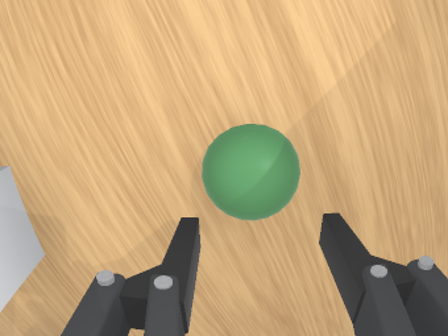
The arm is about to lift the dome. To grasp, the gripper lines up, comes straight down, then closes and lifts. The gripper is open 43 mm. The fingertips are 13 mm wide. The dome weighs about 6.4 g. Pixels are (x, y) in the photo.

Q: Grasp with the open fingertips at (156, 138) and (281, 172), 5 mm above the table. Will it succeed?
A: No
